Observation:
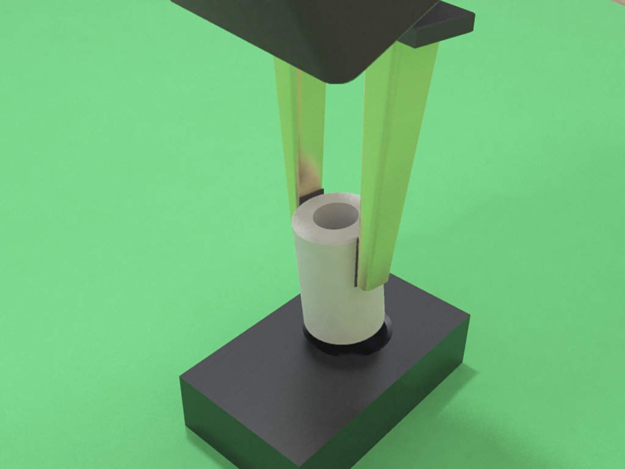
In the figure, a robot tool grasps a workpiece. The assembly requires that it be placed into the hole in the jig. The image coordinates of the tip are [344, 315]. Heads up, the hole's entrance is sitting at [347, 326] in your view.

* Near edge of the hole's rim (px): [346, 354]
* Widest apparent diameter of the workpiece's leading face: 81 px
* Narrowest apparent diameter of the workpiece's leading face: 55 px
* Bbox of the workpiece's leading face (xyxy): [303, 288, 384, 344]
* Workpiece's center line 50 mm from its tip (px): [336, 219]
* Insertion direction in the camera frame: [-0.01, 0.82, 0.57]
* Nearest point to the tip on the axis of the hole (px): [348, 311]
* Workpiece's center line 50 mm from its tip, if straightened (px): [348, 216]
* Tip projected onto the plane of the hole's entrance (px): [343, 330]

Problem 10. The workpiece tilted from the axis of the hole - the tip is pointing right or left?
Right

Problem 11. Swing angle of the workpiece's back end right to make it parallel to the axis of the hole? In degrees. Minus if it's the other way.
5

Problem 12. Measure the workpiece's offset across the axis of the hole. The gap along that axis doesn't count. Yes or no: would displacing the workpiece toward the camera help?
No

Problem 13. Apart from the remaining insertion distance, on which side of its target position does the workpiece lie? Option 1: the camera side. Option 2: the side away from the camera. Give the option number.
1

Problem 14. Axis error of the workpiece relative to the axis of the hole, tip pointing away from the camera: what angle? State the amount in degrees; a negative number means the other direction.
2
